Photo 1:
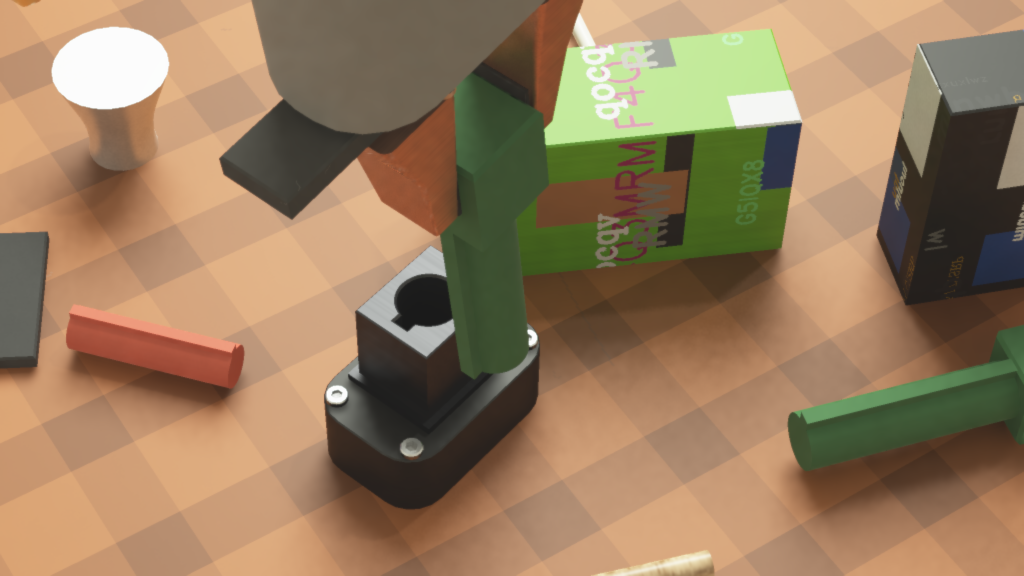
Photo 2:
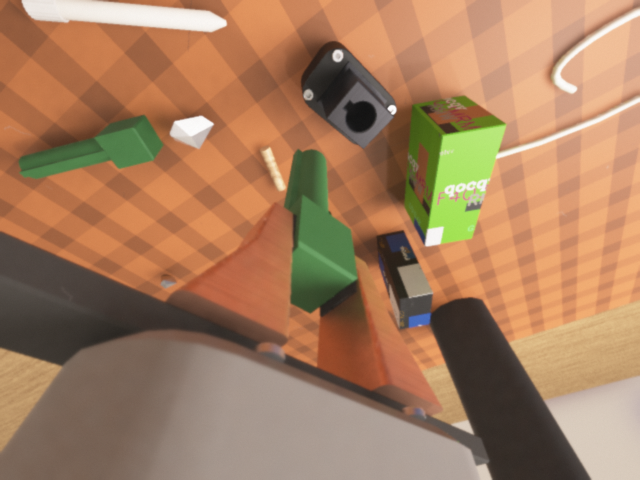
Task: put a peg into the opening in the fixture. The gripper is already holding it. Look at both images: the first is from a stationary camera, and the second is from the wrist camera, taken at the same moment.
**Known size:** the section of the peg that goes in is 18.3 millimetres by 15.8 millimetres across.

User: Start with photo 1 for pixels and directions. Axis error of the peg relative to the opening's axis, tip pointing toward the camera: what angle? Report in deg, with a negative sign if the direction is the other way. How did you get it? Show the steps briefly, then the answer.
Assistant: If it were straight, the peg would be seen about 38° from end-on
It's seen about 33° from end-on
Its rear end leans 38 - 33 = 5° toward the camera, so its tip points away from the camera
Answer: -5

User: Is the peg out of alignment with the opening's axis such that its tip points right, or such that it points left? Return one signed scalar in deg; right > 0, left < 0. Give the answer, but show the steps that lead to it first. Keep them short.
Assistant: Tip at (496, 345)
50 mm back along its center line: (479, 220)
If it were straight, that would be at (498, 202)
The difference has a component of 18.5 px left
At about 4.6 px/mm, that's 18.5 / 4.6 = 4.0 mm
Its rear end leans asin(4.0 / 50) = 5° that way, so its tip points right
Answer: 5

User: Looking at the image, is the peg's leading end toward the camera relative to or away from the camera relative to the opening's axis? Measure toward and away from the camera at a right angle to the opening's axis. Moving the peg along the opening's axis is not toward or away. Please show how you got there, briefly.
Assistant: Photo 1: tip at (496, 345), opening at (428, 299)
Photo 2: tip at (311, 163), opening at (360, 117)
Let g be the gap along the axis, d the offset away from photo 1's camera, and s the offset to the right in photo 1
s ≈ 16.3 mm
In photo 1 it looks -11.0 mm out along the axis: 0.64 g + 0.77 d - 0.02 s = -11.0
In photo 2 it looks -32.6 mm across the axis (right is positive): 0.85 d - 0.53 s = -32.6
Solving: g = 17.2 mm, d = -28.2 mm
Answer: Toward
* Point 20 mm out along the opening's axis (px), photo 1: (427, 247)
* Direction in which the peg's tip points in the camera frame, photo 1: [0.06, 0.56, 0.82]
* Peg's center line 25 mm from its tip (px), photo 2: (310, 186)
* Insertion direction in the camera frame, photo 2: [-0.10, -0.68, 0.73]
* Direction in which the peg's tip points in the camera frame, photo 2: [0.00, -0.62, 0.78]
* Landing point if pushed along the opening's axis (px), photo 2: (309, 149)
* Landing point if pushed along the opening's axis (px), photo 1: (495, 389)

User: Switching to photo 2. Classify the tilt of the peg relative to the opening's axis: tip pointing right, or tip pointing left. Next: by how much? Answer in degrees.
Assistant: 4 degrees right
